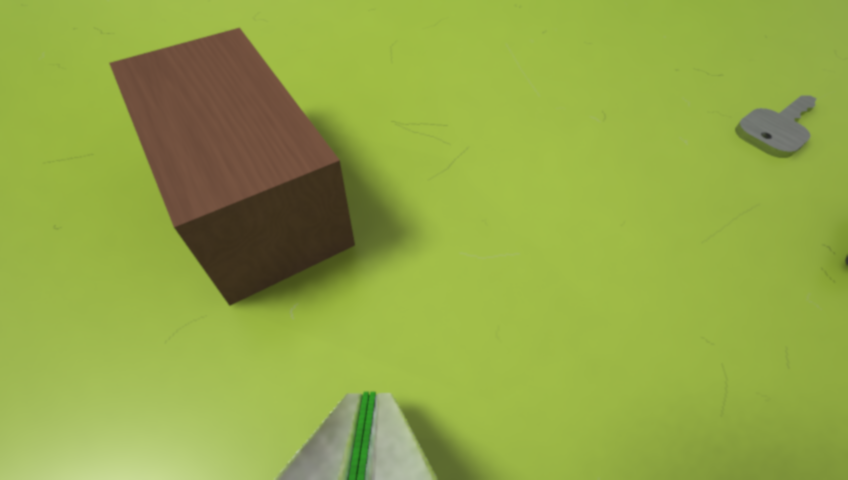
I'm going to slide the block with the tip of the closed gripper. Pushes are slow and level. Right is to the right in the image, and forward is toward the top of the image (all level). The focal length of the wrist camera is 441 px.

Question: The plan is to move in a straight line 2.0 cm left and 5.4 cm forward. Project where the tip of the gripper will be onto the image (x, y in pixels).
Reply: [316, 220]

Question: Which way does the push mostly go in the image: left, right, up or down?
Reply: up

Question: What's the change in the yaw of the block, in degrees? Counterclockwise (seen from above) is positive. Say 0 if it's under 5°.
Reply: 6

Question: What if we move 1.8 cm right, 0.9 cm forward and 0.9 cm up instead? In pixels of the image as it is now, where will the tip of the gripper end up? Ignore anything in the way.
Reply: [451, 352]
